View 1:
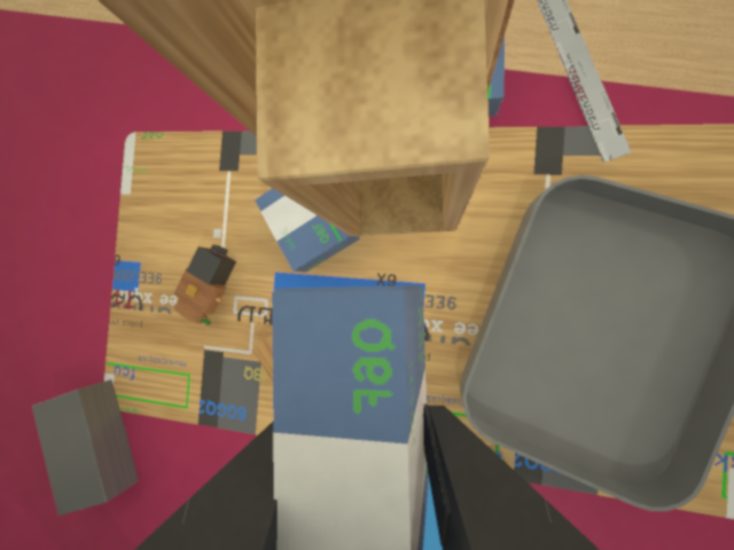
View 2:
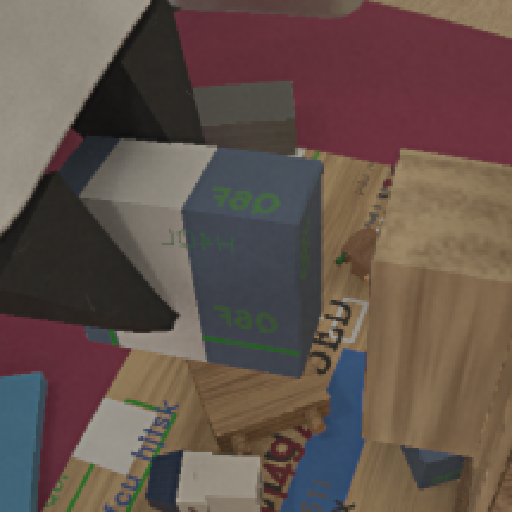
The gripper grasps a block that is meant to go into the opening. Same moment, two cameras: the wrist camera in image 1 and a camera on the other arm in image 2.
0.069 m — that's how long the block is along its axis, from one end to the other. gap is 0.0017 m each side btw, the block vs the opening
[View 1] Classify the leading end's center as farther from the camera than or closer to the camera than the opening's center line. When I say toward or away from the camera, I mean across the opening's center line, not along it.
farther
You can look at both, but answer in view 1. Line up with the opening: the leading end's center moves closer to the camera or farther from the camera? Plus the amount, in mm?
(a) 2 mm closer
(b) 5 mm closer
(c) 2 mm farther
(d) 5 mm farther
a
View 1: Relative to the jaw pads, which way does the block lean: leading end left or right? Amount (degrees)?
1° left
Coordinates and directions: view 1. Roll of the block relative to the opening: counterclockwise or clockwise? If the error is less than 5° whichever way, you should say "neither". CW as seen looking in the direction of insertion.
neither
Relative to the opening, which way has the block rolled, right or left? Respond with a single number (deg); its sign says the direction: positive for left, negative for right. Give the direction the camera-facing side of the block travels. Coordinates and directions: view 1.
2
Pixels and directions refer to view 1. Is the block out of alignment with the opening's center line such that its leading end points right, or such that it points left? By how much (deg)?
0°
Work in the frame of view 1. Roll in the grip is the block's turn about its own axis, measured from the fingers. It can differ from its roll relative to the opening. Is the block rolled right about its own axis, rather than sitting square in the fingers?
no
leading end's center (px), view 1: (367, 286)
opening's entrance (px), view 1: (390, 214)
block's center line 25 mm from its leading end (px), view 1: (369, 378)
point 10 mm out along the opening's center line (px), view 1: (391, 251)
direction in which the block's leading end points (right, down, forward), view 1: [-0.02, -1.00, 0.04]
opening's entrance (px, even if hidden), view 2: (379, 302)
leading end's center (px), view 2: (312, 275)
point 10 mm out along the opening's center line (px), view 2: (341, 296)
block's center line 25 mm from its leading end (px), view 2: (223, 261)
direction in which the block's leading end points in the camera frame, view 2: [0.99, 0.17, -0.05]
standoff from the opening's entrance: 19 mm
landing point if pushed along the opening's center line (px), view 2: (383, 286)
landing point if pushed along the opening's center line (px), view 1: (366, 216)
